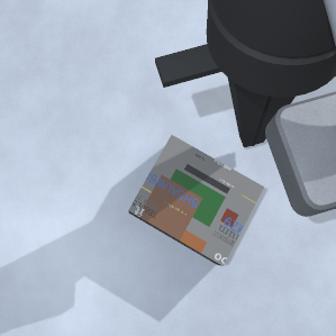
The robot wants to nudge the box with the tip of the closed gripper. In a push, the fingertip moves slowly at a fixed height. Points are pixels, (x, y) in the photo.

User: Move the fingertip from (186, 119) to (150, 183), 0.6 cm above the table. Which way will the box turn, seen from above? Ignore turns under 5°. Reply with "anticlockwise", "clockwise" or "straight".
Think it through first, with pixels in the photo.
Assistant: In the photo, it goes mostly down.
The center of mass is at (194, 200).
The push's line passes left of the center of mass.
Pushing down, left of the center of mass, turns it counterclockwise.
Answer: anticlockwise
